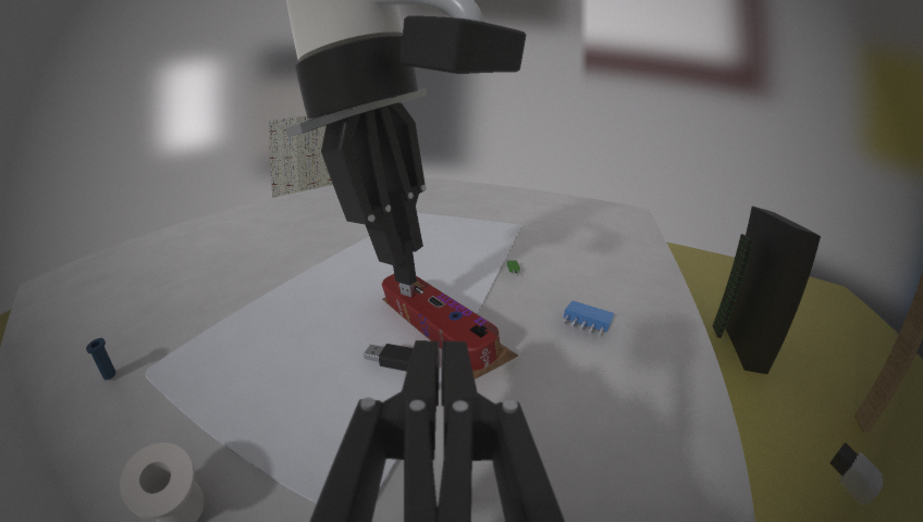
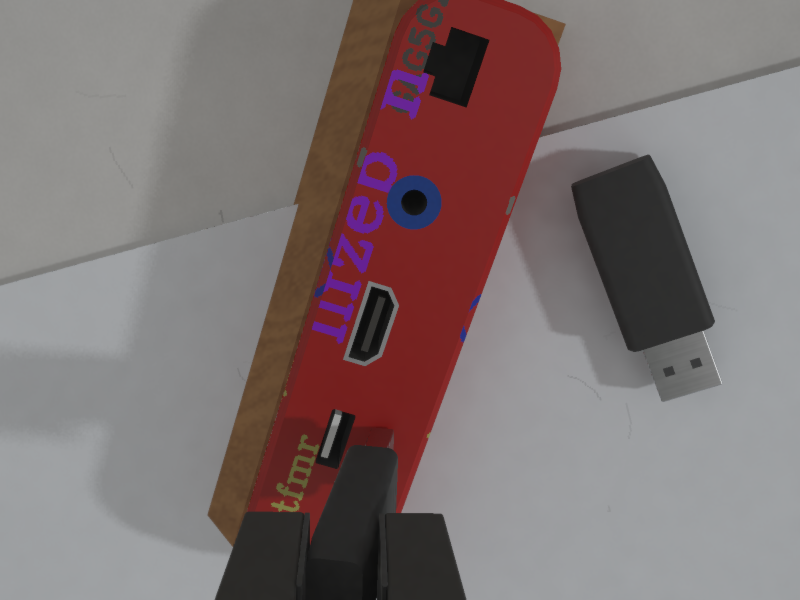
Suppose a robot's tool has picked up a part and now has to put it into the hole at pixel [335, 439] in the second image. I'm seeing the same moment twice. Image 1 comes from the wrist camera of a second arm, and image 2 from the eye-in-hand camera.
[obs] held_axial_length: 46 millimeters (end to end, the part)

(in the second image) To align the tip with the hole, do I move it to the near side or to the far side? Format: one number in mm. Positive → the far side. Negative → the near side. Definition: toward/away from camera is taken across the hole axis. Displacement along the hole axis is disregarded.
-2.5
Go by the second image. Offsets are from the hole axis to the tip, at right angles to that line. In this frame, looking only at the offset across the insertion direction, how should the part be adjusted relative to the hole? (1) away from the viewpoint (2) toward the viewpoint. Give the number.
2
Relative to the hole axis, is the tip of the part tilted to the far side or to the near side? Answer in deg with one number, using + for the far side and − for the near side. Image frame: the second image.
-1
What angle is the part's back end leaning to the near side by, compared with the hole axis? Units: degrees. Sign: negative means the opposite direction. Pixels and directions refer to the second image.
-1
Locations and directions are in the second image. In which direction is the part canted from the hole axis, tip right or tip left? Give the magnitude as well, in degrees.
right, 8 degrees
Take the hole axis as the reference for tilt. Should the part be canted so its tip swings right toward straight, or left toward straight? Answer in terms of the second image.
Left
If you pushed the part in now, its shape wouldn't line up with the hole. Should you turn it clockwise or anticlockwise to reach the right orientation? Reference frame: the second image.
Turn it clockwise.
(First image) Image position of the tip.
[408, 294]
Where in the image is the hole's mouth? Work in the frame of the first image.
[418, 290]
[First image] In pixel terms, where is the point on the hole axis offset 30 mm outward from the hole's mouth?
[410, 258]
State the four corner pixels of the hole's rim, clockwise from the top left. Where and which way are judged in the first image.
[412, 288], [416, 286], [424, 291], [420, 294]
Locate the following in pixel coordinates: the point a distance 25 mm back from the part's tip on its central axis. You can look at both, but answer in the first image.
[403, 266]
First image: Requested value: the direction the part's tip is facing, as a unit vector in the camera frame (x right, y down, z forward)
[0.07, 0.92, 0.38]
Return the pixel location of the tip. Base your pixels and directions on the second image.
[382, 455]
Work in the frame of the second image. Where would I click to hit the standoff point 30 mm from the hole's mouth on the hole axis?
[324, 522]
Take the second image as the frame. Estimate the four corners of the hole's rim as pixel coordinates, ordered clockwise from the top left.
[332, 408], [356, 415], [337, 469], [314, 462]
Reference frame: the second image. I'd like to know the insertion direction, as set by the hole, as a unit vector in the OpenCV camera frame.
[-0.01, -0.30, 0.95]
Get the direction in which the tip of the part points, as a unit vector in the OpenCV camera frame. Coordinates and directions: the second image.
[0.13, -0.31, 0.94]
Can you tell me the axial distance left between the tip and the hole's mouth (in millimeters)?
0.5 mm
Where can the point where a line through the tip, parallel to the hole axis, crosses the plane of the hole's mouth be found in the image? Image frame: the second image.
[382, 454]
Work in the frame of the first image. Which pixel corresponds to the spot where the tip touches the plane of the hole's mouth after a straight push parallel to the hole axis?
[408, 295]
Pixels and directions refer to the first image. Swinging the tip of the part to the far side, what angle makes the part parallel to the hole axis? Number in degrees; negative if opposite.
6
